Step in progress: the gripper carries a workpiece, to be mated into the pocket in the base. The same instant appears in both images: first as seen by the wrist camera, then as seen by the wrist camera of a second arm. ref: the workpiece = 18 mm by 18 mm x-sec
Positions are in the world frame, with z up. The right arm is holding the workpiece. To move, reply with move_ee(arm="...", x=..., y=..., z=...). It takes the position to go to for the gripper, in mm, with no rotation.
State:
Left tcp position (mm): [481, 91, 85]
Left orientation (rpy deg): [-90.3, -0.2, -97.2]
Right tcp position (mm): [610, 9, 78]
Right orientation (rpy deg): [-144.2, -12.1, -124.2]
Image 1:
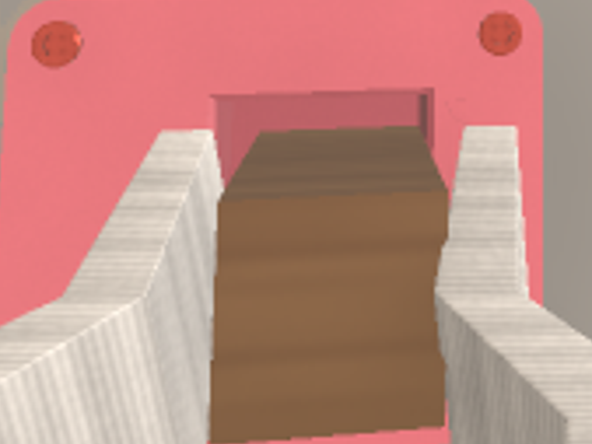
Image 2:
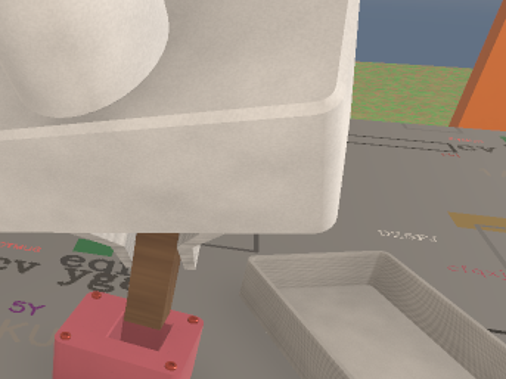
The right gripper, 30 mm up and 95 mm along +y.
move_ee(arm="right", x=610, y=104, z=108)
